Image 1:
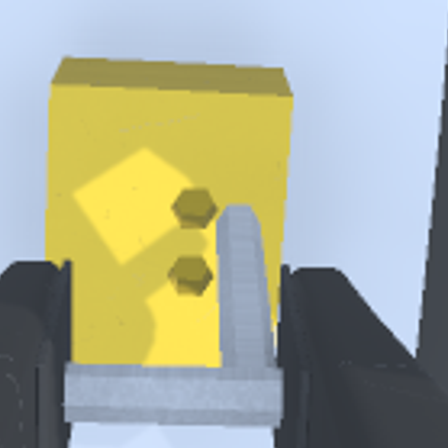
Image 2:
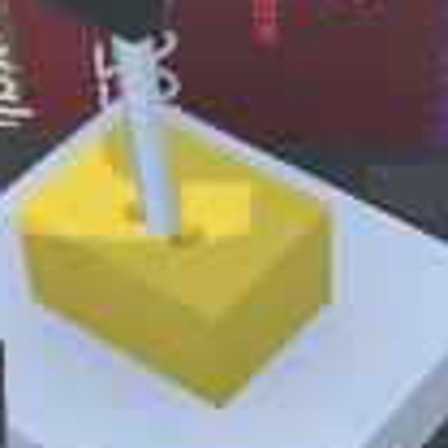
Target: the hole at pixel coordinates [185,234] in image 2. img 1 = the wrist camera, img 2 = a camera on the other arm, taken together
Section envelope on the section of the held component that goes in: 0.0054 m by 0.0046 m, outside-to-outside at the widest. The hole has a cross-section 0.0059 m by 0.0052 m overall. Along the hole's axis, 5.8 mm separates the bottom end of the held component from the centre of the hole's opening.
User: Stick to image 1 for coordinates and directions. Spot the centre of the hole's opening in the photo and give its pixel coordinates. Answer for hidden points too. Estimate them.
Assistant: (194, 208)

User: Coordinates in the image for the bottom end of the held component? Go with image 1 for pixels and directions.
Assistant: (237, 222)

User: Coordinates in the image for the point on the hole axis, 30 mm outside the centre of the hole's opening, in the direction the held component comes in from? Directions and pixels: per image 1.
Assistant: (195, 283)

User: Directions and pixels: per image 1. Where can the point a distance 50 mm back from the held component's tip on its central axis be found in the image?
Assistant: (251, 407)

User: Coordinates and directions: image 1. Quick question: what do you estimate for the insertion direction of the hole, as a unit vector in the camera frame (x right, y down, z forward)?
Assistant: [0.02, -0.34, 0.94]

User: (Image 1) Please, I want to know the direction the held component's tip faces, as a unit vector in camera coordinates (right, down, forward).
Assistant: [0.02, -0.40, 0.92]

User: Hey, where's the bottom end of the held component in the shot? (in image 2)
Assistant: (161, 226)

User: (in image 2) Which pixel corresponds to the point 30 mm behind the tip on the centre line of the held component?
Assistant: (134, 57)

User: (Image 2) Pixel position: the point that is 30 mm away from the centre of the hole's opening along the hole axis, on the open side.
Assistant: (171, 76)

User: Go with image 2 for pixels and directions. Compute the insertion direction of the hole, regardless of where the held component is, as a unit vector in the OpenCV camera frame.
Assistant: [0.03, 0.63, 0.78]

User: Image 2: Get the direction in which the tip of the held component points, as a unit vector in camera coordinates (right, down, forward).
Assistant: [0.08, 0.66, 0.75]

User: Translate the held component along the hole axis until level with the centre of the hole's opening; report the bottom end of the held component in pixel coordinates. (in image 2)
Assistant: (164, 254)

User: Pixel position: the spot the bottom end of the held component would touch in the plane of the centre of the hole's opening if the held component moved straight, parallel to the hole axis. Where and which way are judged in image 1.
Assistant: (236, 209)

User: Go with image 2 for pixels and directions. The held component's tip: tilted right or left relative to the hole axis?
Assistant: right

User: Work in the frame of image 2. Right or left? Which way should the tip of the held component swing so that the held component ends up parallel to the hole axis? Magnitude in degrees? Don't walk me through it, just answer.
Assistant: left, 2 deg

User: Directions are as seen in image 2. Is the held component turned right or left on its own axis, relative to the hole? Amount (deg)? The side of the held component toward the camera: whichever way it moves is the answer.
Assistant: right, 2 deg

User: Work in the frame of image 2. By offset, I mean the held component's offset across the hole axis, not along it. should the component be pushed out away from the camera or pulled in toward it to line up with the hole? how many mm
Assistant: pushed out away from the camera, 4 mm

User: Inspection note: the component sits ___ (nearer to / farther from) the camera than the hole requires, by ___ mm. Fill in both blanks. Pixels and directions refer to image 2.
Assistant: Nearer to, 4 mm

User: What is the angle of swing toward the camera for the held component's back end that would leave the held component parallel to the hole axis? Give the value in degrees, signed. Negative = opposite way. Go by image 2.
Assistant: +3

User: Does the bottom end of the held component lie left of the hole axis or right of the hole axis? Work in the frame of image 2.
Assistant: left
